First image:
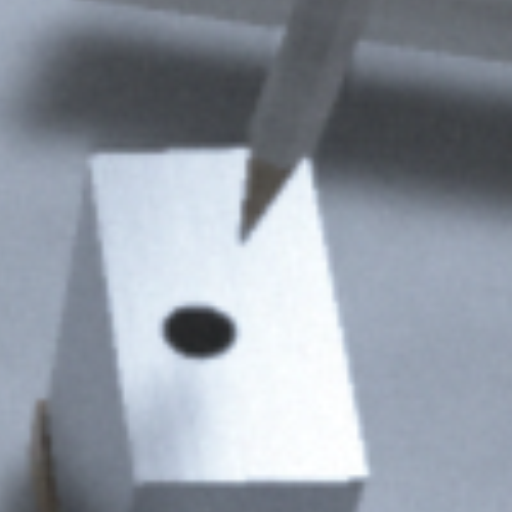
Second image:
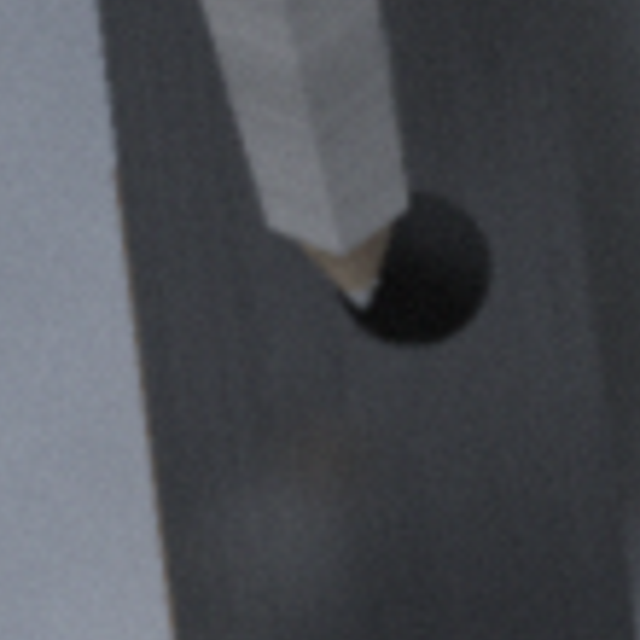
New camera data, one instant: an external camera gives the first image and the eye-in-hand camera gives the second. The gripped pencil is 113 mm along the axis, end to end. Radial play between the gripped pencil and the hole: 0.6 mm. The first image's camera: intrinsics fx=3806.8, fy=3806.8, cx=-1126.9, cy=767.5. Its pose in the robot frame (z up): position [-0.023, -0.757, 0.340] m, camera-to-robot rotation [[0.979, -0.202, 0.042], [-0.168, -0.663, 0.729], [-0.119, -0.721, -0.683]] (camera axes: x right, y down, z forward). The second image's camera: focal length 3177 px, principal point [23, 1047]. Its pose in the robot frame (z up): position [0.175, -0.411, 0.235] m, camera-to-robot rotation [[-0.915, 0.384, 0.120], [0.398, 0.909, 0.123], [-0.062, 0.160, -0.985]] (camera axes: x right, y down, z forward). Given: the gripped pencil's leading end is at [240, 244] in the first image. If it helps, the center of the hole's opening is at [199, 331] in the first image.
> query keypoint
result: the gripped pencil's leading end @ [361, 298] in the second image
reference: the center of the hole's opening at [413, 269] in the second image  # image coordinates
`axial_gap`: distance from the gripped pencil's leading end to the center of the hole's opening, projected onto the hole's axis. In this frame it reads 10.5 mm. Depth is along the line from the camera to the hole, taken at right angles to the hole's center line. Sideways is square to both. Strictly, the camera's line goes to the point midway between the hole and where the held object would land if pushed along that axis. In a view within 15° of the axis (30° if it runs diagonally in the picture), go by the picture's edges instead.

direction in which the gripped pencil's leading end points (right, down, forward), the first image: [0.06, 0.52, 0.85]
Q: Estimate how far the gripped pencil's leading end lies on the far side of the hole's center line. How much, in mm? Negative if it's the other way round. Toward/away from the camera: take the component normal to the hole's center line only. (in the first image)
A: +5
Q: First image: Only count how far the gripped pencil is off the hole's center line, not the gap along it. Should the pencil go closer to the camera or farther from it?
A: Closer
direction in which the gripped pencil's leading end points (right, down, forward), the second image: [0.18, 0.09, 0.98]
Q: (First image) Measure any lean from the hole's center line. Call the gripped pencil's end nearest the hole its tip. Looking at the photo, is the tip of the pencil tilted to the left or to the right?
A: To the left.
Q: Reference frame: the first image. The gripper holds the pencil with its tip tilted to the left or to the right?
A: The tip is tilted to the left.
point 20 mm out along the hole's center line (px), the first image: [224, 215]
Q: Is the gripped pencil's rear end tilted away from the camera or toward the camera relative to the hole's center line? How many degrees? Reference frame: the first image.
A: 2° toward
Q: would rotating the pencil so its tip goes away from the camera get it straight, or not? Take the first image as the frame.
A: no
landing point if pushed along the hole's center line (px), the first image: [226, 304]
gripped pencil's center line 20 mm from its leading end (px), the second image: [331, 162]
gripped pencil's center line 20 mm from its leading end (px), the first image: [284, 130]
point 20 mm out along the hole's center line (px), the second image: [427, 157]
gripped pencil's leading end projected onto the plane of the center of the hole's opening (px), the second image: [358, 349]
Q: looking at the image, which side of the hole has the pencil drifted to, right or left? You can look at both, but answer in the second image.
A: left
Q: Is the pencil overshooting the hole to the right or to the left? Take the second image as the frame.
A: left
